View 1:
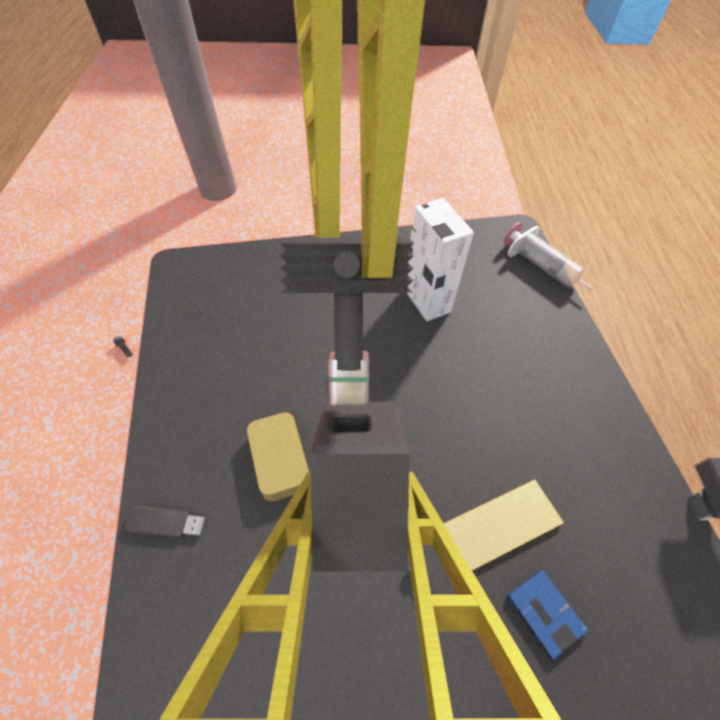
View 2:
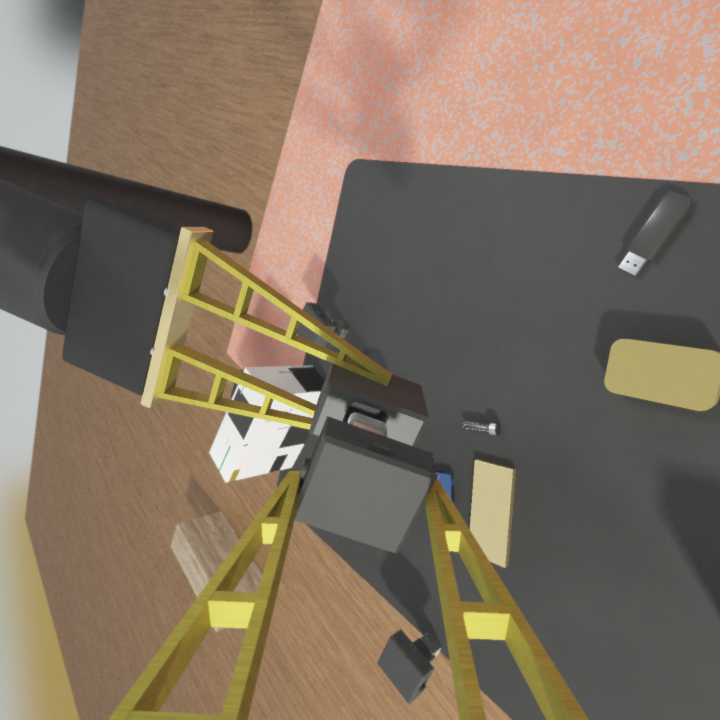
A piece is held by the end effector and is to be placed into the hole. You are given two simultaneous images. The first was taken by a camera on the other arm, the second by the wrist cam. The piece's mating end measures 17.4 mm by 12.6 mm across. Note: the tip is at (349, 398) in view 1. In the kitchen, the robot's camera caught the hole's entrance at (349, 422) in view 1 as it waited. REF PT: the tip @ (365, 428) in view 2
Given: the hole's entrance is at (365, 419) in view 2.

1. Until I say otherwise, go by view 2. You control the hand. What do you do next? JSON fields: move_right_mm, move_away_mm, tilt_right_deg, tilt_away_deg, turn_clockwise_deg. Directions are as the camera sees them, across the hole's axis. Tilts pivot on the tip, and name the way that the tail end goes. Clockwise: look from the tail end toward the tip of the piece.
{"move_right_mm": -0.1, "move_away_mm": 0.0, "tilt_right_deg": 0, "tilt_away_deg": 0, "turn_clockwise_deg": 0}

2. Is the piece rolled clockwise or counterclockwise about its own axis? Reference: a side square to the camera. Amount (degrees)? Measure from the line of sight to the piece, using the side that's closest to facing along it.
19 degrees clockwise

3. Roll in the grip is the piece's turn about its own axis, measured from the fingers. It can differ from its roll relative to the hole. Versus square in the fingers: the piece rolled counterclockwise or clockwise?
clockwise
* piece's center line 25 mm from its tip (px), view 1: (349, 324)
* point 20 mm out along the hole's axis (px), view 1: (349, 364)
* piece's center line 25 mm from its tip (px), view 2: (363, 458)
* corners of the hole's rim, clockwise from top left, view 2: (352, 401), (388, 414), (378, 437), (342, 424)
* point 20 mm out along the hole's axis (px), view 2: (364, 441)
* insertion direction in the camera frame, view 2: [0.03, -0.34, 0.94]
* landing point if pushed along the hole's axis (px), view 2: (365, 419)
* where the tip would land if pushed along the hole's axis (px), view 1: (349, 422)
